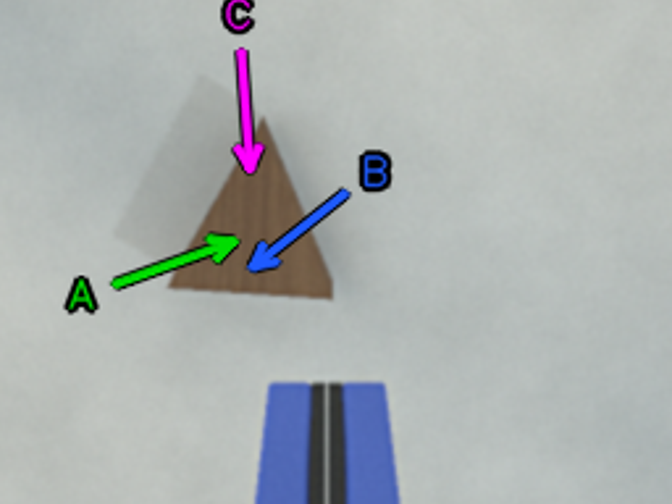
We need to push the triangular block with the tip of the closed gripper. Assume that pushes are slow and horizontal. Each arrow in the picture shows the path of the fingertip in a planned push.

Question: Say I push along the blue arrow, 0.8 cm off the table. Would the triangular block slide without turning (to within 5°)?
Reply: No.
